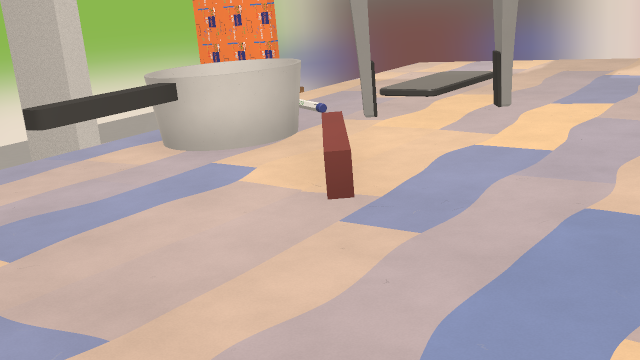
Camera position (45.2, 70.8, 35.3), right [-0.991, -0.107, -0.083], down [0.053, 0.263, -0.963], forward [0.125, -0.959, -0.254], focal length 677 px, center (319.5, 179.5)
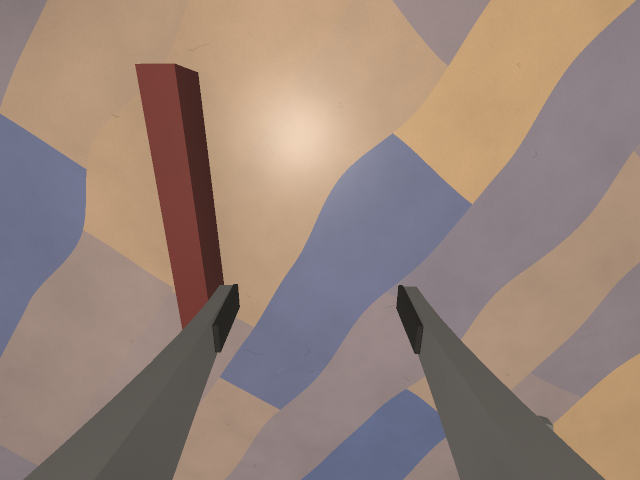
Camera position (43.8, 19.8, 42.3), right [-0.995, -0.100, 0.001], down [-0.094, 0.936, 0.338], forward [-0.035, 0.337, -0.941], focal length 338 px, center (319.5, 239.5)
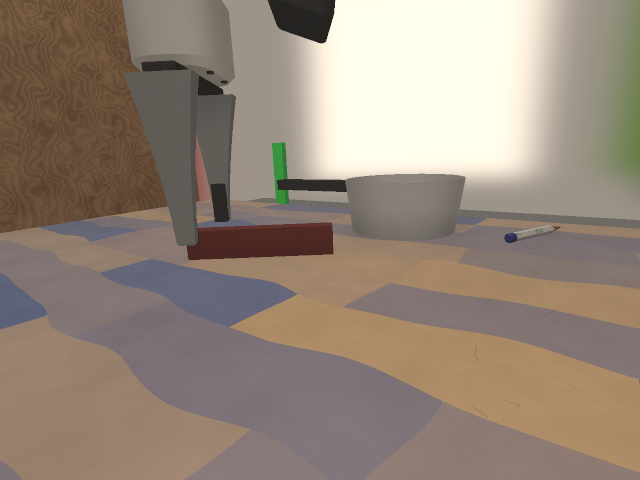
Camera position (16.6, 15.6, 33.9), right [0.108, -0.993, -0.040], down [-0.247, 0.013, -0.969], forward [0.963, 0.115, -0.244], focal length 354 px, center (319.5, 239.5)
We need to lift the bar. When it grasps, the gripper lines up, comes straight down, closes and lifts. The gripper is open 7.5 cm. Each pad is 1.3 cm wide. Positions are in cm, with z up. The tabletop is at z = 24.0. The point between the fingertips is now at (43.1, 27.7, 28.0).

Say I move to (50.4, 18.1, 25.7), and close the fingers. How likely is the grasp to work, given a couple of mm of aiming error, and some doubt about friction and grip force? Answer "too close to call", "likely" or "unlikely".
likely
